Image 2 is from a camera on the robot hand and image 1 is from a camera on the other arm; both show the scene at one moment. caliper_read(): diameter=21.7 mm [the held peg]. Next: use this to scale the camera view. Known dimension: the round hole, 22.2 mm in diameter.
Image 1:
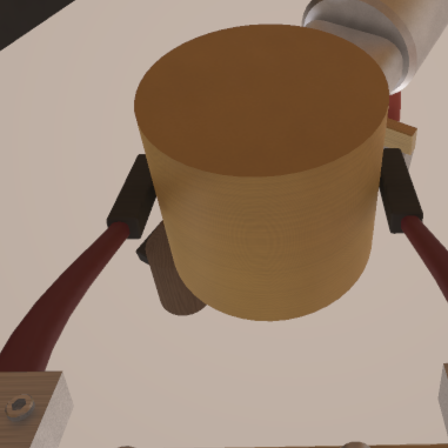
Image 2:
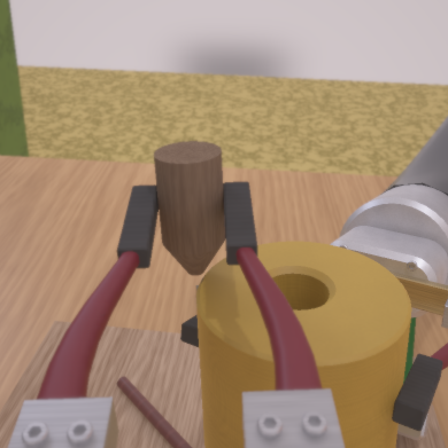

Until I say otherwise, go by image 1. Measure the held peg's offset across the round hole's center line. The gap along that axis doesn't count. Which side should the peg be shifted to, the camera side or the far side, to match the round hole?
The camera side, 15.0 mm.
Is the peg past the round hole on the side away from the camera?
Yes
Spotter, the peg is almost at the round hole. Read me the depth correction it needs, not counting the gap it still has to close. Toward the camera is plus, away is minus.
+15.0 mm
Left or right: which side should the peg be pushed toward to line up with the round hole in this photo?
right
